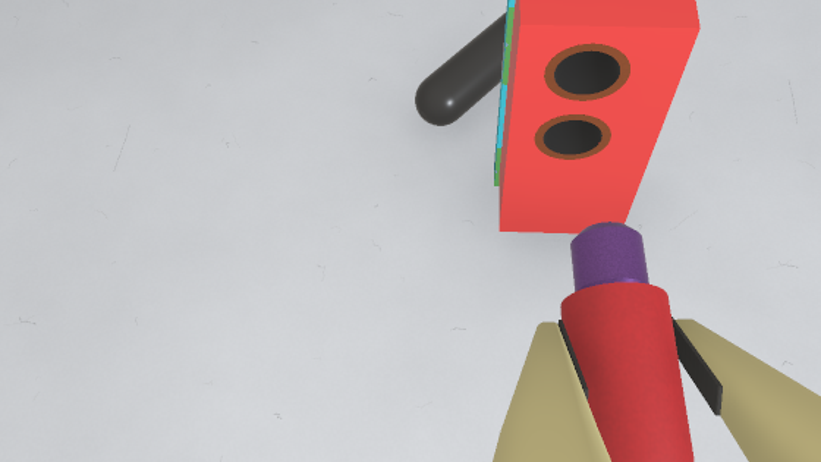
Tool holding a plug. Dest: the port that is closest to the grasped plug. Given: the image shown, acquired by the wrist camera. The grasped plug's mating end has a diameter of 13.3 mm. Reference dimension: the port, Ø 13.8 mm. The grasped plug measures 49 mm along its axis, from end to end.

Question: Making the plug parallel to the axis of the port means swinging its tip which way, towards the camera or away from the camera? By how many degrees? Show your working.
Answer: Tip at (604, 233)
30 mm back along its center line: (624, 390)
If it were straight, that would be at (615, 388)
The difference has a component of 3.2 px away from the camera
At about 1.85 px/mm, that's 3.2 / 1.85 = 1.7 mm
Its rear end leans asin(1.7 / 30) = 3° that way, so its tip points towards the camera
So: Away, 3°

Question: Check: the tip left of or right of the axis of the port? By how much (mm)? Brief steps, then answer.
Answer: Tip at (604, 233), port at (587, 73)
Gap along the axis ≈ 38.0 mm
Pushed straight in, it lands at (593, 76)
Its miss has a component of 6.6 px right
Scale that way ≈ 4.84 px/mm
Offset = 6.6 / 4.84 = 1.4 mm
So: Right, 1.4 mm

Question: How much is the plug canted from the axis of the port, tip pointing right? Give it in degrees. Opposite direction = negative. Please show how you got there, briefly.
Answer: Tip at (604, 233)
30 mm back along its center line: (624, 390)
If it were straight, that would be at (615, 388)
The difference has a component of 8.7 px right
At about 6.04 px/mm, that's 8.7 / 6.04 = 1.4 mm
Its rear end leans asin(1.4 / 30) = 3° that way, so its tip points left
So: -3

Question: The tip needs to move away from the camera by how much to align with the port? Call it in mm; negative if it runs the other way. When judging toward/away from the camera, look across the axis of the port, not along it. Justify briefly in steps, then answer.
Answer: Tip at (604, 233), port at (587, 73)
Gap along the axis ≈ 38.0 mm
Pushed straight in, it lands at (593, 76)
Its miss has a component of 4.1 px away from the camera
Scale that way ≈ 3.14 px/mm
Offset = 4.1 / 3.14 = 1.3 mm
So: -1.3
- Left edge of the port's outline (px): (554, 77)
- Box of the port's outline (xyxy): [554, 50, 620, 94]
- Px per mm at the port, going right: 4.8
